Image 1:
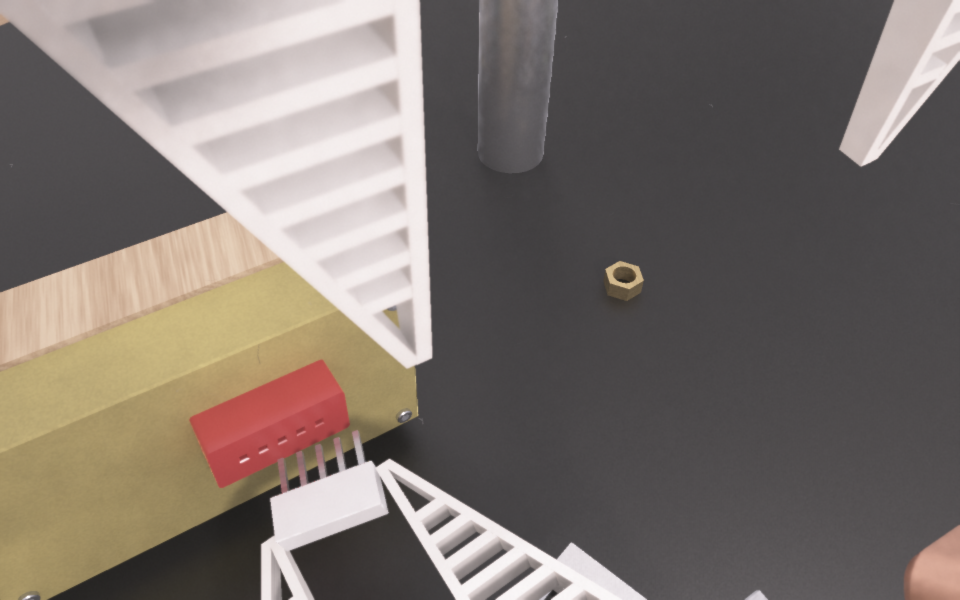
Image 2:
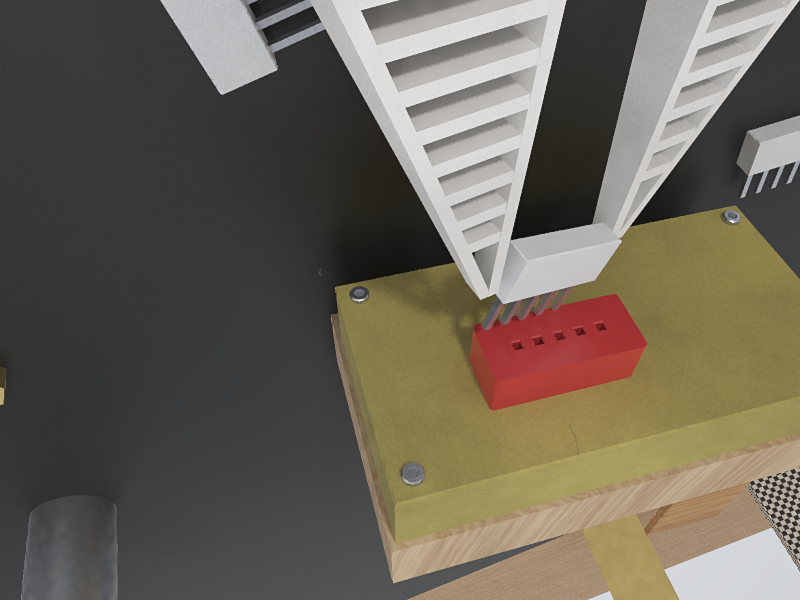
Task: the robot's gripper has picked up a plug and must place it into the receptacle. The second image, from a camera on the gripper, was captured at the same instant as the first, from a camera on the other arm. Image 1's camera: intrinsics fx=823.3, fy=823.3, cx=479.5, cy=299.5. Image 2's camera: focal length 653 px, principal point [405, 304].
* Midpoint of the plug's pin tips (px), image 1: [318, 446]
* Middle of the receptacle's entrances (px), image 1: [282, 440]
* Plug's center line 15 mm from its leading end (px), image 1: [327, 496]
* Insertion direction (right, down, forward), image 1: [-0.53, -0.63, 0.57]
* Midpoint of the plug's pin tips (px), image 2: [520, 317]
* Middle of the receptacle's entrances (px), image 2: [559, 335]
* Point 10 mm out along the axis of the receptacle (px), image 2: [568, 307]
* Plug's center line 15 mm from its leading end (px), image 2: [549, 270]
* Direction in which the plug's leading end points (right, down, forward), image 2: [-0.27, 0.66, 0.70]
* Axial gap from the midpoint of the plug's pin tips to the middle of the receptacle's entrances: 3.2 mm
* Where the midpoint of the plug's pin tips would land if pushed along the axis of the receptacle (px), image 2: [518, 325]
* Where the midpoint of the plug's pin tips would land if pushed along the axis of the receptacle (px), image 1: [313, 437]
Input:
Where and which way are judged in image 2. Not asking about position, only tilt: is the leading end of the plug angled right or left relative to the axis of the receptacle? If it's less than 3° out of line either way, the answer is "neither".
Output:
Left
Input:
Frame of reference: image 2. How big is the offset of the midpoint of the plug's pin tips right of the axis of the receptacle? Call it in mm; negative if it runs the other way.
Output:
-9.3
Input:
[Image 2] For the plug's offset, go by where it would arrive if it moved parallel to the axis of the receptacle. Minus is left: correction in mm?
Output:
9.3 mm
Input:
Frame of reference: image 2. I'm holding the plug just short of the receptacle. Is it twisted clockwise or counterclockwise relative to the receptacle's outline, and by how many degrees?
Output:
Counterclockwise, 14 degrees.
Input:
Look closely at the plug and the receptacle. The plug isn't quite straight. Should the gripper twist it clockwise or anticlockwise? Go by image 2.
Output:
clockwise
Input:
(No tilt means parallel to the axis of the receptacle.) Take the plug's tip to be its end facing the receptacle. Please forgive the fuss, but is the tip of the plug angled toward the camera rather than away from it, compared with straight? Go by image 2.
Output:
Yes
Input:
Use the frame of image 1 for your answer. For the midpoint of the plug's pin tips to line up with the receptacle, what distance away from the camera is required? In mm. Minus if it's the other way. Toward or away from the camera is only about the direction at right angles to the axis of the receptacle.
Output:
-6.0
